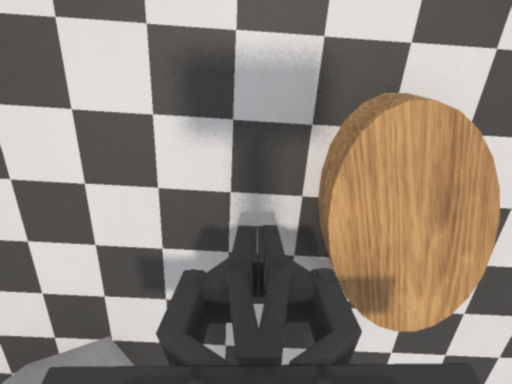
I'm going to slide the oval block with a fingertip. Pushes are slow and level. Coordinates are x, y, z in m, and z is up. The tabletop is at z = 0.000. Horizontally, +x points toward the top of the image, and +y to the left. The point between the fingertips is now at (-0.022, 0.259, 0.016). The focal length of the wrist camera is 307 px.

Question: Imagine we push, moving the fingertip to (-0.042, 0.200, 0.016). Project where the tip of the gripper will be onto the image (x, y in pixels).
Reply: (385, 281)

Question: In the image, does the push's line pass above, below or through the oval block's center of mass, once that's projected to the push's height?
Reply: Below it

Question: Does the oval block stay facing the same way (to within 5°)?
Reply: No

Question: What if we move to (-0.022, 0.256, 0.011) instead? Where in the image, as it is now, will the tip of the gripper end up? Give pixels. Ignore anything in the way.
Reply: (263, 238)

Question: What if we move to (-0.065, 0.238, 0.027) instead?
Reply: (303, 336)

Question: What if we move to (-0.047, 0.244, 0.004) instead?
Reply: (287, 272)

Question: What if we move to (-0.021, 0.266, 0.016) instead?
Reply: (241, 241)

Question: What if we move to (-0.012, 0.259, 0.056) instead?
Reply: (258, 289)
